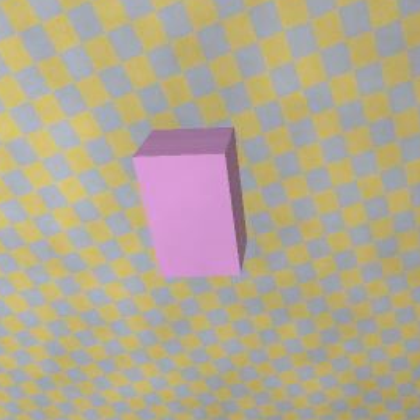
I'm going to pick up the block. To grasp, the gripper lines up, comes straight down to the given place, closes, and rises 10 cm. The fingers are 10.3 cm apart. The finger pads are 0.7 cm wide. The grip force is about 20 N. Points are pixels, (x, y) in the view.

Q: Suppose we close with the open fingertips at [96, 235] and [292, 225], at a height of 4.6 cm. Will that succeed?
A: No
